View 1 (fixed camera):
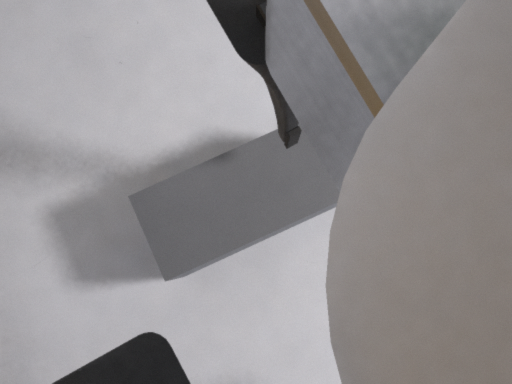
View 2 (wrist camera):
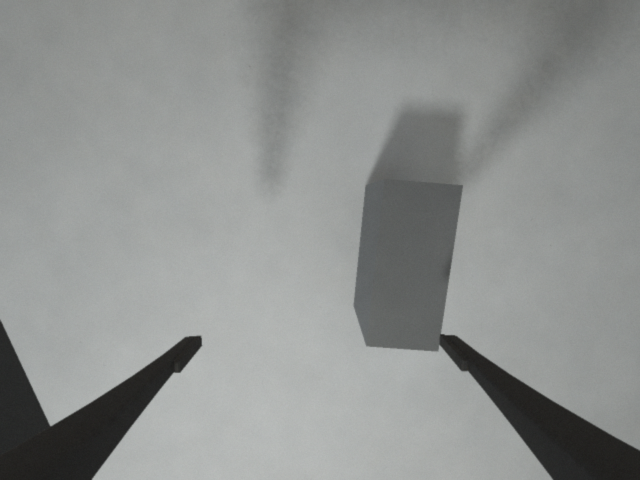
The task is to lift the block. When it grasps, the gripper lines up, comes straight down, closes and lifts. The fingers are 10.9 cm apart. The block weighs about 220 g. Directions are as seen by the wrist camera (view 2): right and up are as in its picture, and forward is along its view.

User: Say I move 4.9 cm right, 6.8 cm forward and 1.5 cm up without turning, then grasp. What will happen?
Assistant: It's held firmly, and lifts cleanly.
